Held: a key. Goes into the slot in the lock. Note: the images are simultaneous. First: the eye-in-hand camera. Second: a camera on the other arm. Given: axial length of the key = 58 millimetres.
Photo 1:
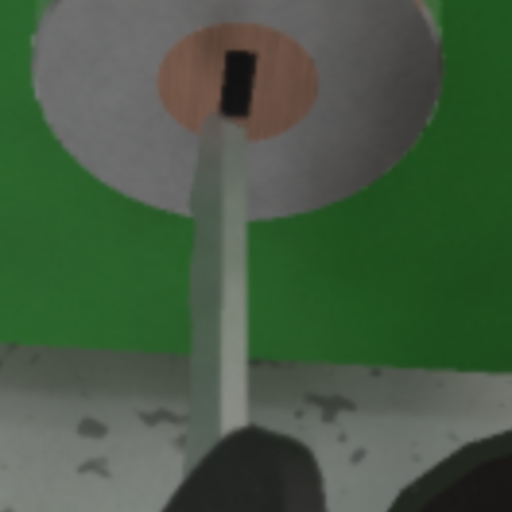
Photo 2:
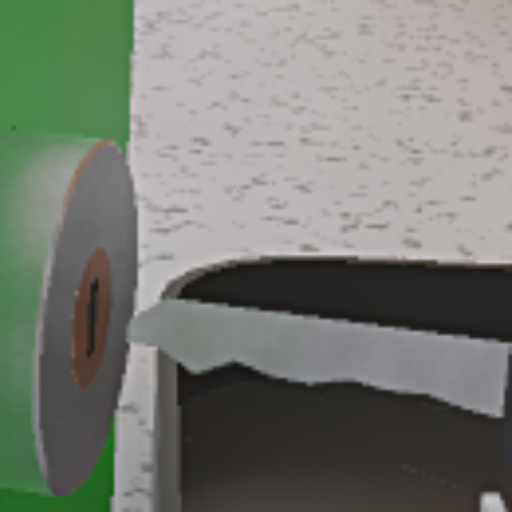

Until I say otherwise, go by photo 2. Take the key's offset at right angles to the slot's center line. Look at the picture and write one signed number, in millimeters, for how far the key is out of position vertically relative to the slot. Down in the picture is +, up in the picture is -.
+0.7 mm
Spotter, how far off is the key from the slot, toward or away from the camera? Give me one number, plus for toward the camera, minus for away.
+1.4 mm
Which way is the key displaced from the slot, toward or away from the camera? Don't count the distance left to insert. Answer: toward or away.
toward
